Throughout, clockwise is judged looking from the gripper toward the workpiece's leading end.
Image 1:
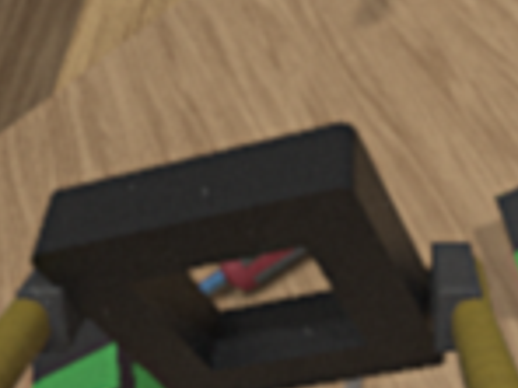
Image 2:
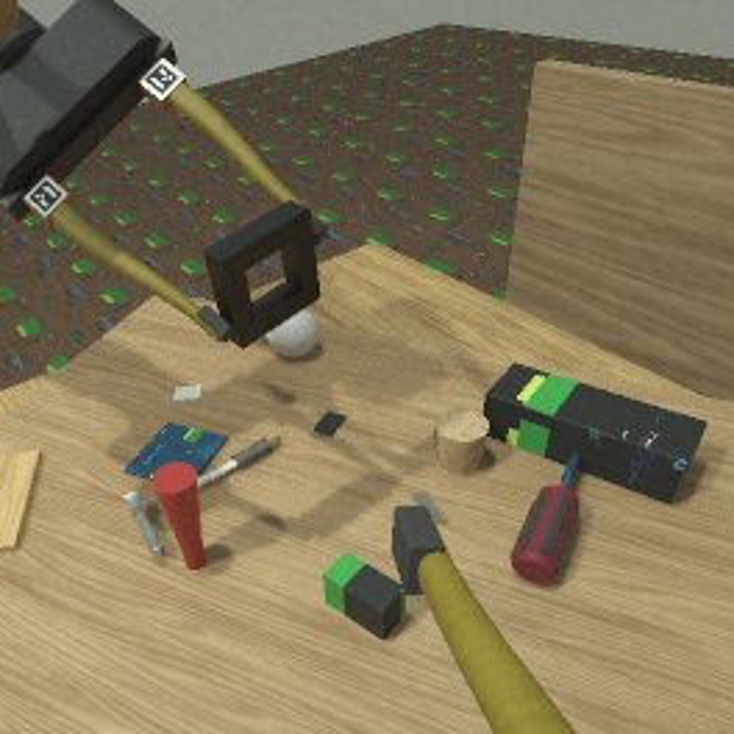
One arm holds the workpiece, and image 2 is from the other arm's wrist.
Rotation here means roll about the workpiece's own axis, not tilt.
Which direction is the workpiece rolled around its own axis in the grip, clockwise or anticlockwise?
Anticlockwise
